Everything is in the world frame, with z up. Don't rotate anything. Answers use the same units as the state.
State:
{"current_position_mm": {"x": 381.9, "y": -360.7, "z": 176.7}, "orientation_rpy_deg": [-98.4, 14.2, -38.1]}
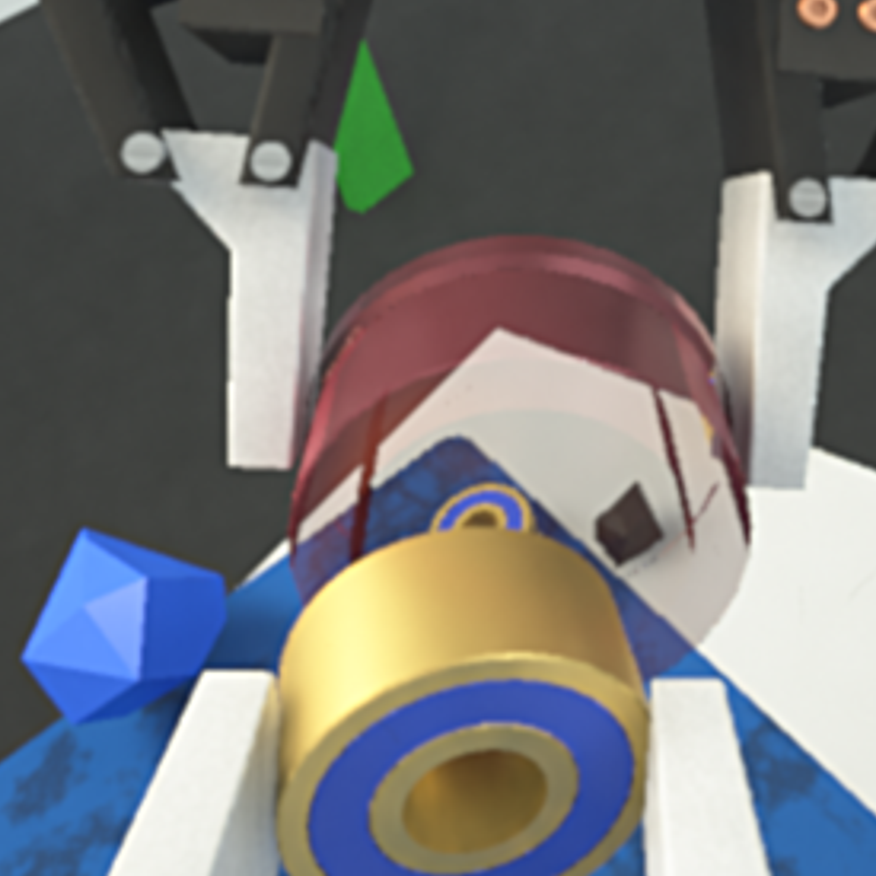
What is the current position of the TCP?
{"x": 381.9, "y": -360.7, "z": 176.7}
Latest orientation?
[-98.4, 14.2, -38.1]
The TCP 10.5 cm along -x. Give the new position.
{"x": 276.9, "y": -360.7, "z": 176.7}
